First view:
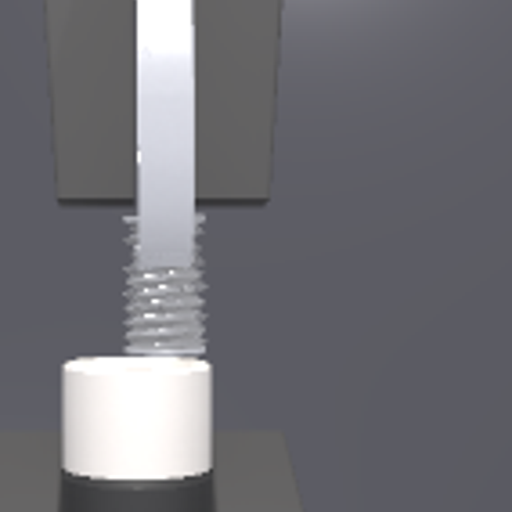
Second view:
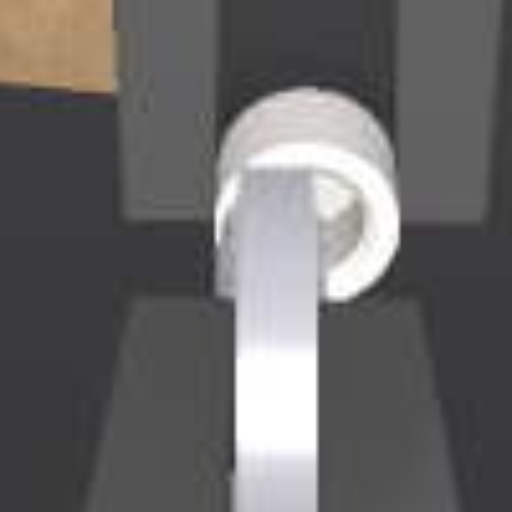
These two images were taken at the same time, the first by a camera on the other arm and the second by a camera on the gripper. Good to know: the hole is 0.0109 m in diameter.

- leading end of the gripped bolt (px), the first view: [165, 352]
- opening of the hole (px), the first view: [137, 363]
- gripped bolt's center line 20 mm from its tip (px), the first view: [163, 182]
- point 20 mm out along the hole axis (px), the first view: [137, 193]
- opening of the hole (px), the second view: [307, 229]
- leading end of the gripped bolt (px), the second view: [271, 231]
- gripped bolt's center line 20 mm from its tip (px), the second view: [273, 343]
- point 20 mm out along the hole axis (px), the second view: [309, 339]
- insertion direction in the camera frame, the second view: [-0.03, -0.44, 0.90]
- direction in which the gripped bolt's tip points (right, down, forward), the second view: [-0.05, -0.44, 0.90]
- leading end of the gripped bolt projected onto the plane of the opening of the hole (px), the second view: [272, 225]
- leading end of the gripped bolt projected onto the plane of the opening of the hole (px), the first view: [165, 363]
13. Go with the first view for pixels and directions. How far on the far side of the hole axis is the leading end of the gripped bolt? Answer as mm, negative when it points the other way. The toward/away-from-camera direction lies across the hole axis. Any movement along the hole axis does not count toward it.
-0.3
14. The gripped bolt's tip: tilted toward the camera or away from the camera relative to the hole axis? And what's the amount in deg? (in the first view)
0 degrees
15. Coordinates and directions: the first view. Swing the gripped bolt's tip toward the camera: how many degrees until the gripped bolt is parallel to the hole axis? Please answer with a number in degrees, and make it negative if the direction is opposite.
0
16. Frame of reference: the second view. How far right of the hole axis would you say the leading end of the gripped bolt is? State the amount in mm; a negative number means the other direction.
-3.3
